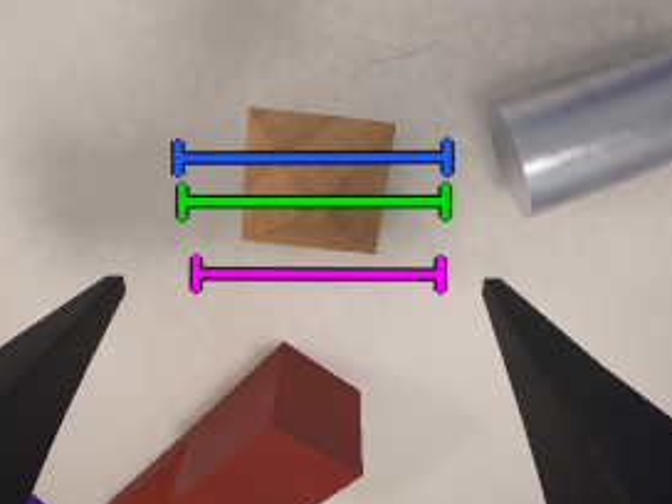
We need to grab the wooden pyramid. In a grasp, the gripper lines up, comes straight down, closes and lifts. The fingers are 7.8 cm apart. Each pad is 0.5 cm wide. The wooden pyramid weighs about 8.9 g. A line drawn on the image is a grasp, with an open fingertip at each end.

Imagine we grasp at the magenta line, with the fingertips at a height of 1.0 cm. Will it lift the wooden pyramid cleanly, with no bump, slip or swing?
No
